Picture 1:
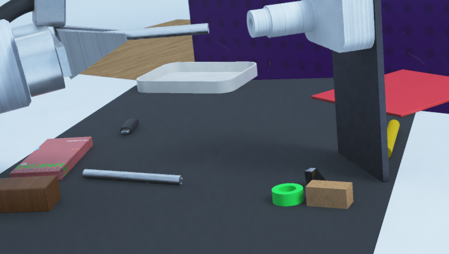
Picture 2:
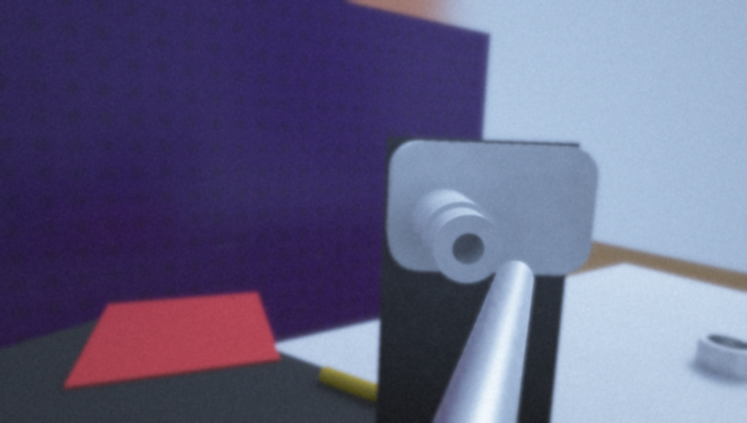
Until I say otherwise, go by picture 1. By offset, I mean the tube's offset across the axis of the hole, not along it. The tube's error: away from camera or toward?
Toward the camera.
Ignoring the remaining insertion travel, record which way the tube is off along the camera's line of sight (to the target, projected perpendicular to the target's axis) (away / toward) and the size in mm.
Toward, 3.3 mm
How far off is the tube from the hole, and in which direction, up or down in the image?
1.4 mm up
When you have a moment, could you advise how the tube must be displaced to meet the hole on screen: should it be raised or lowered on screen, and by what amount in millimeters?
Lowered, 1.4 mm
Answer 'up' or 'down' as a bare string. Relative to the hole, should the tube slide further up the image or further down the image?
down
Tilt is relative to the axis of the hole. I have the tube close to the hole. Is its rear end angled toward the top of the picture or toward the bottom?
Top
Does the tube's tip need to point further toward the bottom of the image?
No
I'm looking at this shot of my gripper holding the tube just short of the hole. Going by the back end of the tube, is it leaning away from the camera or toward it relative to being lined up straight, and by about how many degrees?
Away from the camera, 21°
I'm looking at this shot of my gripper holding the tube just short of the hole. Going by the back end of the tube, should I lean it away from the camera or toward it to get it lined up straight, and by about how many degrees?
Toward the camera, 21°
